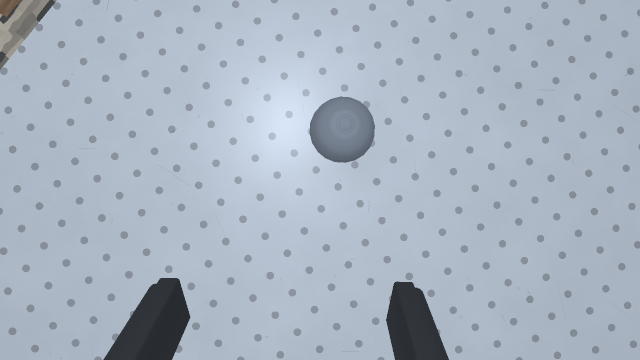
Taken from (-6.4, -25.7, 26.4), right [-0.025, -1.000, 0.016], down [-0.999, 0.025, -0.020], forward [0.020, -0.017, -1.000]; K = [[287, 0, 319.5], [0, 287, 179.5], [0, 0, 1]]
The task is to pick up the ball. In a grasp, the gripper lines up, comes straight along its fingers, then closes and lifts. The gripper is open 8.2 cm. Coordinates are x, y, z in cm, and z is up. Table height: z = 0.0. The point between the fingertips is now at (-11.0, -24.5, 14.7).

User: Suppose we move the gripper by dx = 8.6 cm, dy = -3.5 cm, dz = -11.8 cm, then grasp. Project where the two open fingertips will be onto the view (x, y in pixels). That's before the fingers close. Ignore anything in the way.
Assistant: (292, 134) and (391, 136)

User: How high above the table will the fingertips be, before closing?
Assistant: 2.9 cm

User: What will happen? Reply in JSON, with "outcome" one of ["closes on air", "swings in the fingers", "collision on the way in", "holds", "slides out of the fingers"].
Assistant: {"outcome": "holds"}
